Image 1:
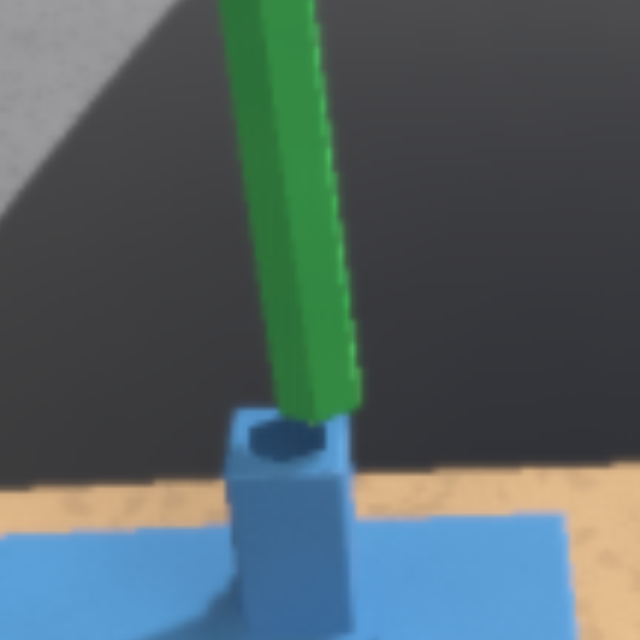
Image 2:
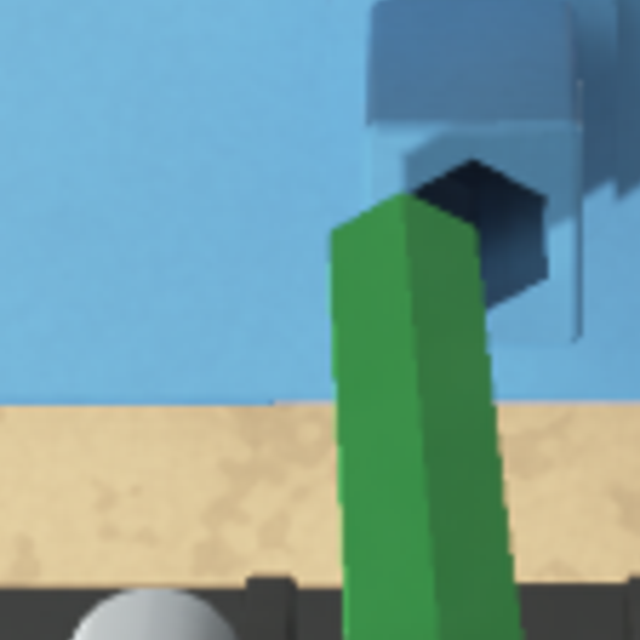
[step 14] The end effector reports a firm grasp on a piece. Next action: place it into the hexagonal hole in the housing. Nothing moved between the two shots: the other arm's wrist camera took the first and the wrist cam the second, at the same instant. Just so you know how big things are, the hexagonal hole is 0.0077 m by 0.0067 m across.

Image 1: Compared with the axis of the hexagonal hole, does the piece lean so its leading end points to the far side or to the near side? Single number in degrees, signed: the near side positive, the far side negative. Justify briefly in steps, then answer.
If it were straight, the piece would be seen about 59° from end-on
It's seen about 61° from end-on
Its tail end leans 61 - 59 = 2° to the far side, so its leading end points to the near side
=> 2
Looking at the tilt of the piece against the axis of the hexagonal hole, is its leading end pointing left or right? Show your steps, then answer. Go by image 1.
Leading end at (320, 403)
30 mm back along its center line: (273, 58)
If it were straight, that would be at (289, 59)
The difference has a component of 15.2 px left
At about 13.53 px/mm, that's 15.2 / 13.53 = 1.1 mm
Its tail end leans asin(1.1 / 30) = 2° that way, so its leading end points right
=> Right
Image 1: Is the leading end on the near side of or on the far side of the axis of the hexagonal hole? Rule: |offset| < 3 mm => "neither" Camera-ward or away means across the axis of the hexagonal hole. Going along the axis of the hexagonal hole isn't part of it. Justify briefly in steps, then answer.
Image 1: leading end at (320, 403), hexagonal hole at (285, 438)
Image 2: leading end at (402, 265), hexagonal hole at (473, 238)
Let g be the gap along the axis, d the offset away from image 1's camera, and s the offset to the right in image 1
s ≈ 3.1 mm
In image 1 it looks 2.5 mm out along the axis: 0.85 g + 0.53 d - 0.01 s = 2.5
In image 2 it looks 1.1 mm out along the axis: 0.37 g + 0.92 d + 0.1 s = 1.1
Solving: g = 3.3 mm, d = -0.5 mm
=> neither
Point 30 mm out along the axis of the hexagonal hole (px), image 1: (251, 102)
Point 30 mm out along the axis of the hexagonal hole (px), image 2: (476, 527)
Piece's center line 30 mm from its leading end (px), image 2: (426, 576)
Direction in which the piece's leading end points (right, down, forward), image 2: [-0.04, -0.29, 0.96]
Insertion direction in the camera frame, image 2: [0.00, -0.27, 0.96]
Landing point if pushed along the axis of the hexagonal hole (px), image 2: (402, 237)
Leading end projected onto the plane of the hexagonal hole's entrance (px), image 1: (323, 437)
